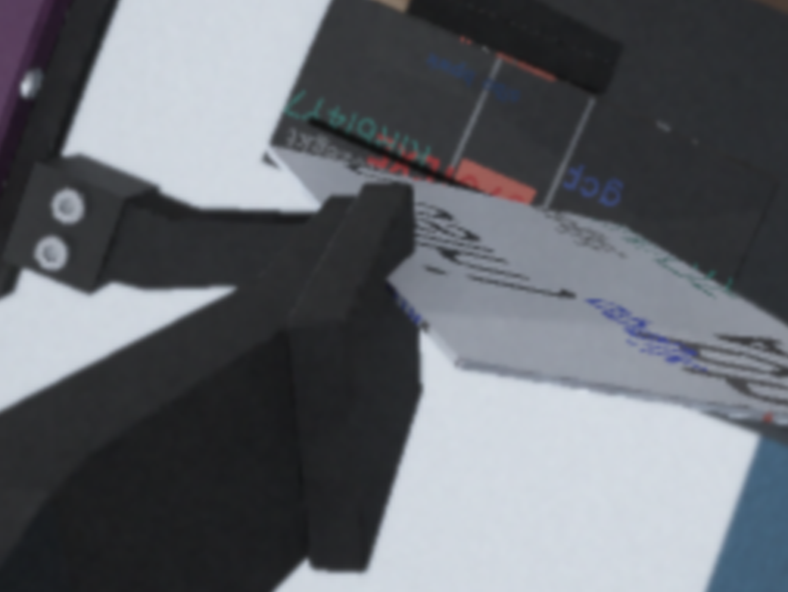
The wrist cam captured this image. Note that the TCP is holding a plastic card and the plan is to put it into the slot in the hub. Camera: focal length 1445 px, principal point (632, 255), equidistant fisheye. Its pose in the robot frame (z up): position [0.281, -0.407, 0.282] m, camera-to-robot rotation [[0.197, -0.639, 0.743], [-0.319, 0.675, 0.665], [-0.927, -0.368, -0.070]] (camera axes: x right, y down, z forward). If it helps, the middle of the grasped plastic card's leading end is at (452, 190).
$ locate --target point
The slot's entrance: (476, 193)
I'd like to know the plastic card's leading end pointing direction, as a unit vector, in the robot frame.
[0.74, 0.53, 0.41]

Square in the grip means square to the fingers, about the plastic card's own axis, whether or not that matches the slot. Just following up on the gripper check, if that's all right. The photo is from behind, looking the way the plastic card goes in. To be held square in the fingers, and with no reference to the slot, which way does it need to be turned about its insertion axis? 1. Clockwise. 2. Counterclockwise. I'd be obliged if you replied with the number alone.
2

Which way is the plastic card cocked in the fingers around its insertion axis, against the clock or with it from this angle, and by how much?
With the clock, 17°

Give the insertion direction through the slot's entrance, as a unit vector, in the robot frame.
[0.78, 0.62, 0.01]

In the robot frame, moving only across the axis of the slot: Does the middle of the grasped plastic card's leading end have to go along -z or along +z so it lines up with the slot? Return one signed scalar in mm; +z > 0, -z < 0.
-2.7

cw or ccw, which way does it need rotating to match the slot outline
cw

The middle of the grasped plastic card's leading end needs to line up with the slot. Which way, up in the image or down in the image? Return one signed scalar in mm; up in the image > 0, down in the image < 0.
-1.0

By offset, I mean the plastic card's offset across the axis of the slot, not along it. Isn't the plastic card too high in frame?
Yes

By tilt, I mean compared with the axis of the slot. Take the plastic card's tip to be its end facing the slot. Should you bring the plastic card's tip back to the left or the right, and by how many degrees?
The right, 21°

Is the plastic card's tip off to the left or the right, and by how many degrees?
The left, 21°

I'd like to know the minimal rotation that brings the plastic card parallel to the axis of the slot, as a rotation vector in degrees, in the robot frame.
[-15, 18, 2]

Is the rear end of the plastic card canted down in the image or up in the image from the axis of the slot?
Down

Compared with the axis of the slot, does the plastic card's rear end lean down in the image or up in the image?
Down

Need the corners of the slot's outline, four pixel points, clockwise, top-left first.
(316, 117), (640, 260), (636, 268), (312, 126)

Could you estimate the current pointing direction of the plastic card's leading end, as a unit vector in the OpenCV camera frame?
[-0.41, -0.26, 0.88]

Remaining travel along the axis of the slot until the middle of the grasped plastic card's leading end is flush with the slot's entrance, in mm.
Can't tell exactly from nearly end-on: roughly 0 to 20 mm. A look from the side would help.

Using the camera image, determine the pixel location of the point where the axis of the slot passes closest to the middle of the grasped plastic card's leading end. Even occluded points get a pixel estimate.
(470, 197)

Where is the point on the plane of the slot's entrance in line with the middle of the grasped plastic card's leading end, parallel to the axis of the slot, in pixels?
(458, 186)

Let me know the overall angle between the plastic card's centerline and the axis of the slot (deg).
24°
